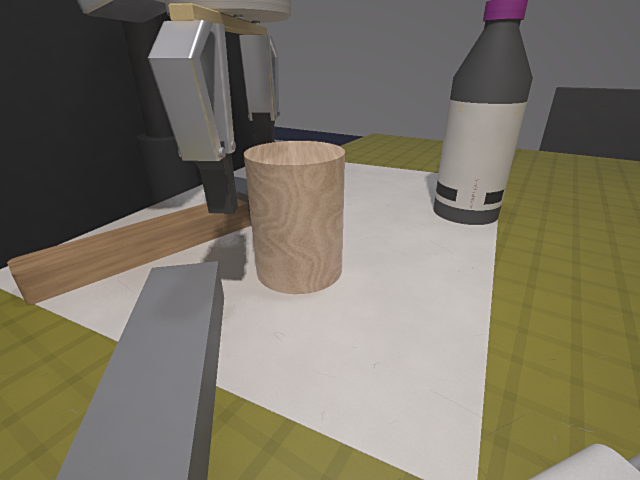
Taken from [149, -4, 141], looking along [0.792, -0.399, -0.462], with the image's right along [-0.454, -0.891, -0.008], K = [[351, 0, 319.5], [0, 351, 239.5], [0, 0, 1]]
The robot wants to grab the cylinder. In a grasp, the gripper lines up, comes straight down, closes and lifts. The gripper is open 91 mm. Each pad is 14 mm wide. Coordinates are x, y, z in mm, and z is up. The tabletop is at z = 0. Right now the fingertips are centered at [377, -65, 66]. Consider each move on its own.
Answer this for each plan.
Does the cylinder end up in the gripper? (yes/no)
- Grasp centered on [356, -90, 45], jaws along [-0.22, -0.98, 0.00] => yes
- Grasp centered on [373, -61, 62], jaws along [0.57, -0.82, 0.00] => no
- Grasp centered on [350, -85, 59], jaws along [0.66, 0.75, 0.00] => yes
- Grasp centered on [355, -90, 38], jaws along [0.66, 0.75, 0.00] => yes
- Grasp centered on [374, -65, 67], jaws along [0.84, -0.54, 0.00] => no
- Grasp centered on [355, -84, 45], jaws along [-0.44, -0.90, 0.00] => yes
